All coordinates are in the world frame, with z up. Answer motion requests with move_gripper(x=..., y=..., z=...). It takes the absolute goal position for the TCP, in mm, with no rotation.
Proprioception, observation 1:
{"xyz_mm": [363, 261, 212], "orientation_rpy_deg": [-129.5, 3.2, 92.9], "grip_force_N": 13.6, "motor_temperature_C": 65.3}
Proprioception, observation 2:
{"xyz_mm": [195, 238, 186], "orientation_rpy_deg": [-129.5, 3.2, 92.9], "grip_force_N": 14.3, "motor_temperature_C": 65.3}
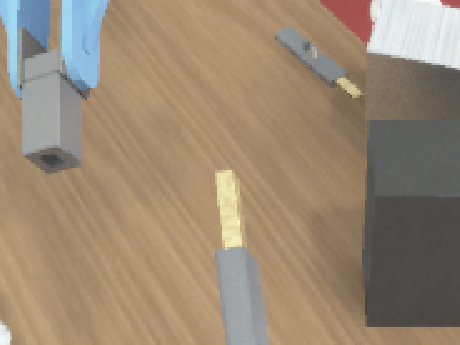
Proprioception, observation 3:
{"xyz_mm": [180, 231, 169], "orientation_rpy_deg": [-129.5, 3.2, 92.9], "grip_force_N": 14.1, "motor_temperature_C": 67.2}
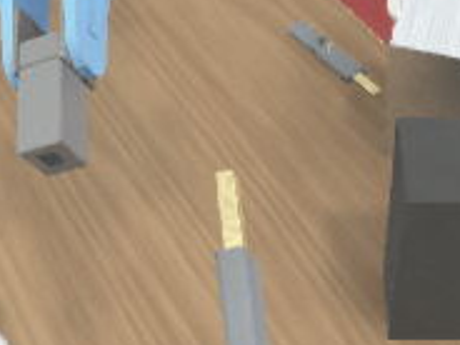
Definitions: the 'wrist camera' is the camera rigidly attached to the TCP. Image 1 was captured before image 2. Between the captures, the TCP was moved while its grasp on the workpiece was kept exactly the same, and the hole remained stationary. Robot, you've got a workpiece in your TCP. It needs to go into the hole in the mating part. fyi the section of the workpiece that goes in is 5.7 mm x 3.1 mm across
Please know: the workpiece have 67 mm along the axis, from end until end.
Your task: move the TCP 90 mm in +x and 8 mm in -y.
move_gripper(x=270, y=223, z=169)
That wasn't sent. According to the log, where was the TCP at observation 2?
[195, 238, 186]
